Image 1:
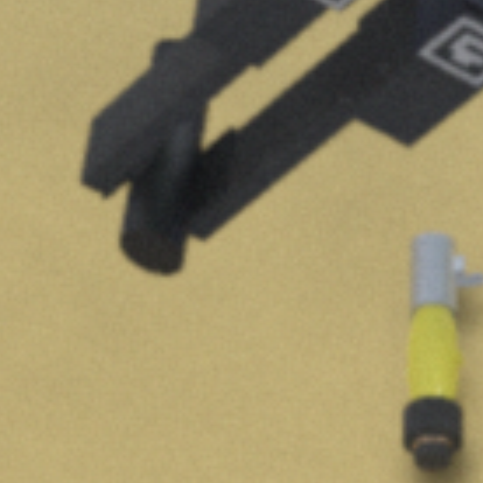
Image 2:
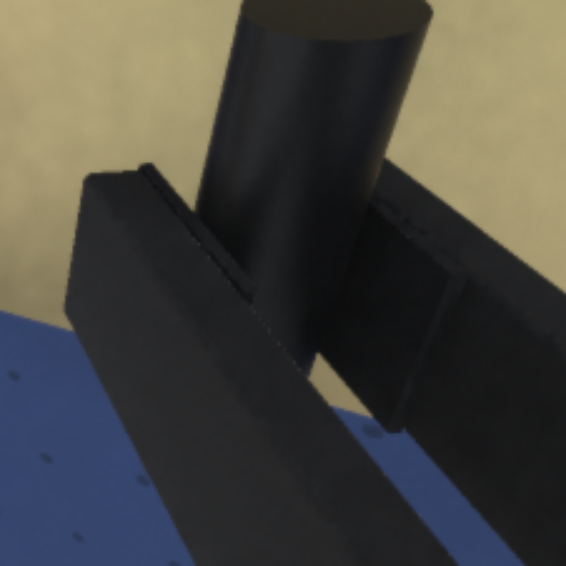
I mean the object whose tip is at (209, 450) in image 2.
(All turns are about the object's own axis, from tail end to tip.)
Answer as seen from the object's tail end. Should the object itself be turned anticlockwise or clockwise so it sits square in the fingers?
Clockwise
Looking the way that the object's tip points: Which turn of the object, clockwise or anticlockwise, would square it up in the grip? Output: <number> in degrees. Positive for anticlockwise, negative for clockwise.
-24
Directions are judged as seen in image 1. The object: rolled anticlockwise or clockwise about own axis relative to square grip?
Clockwise
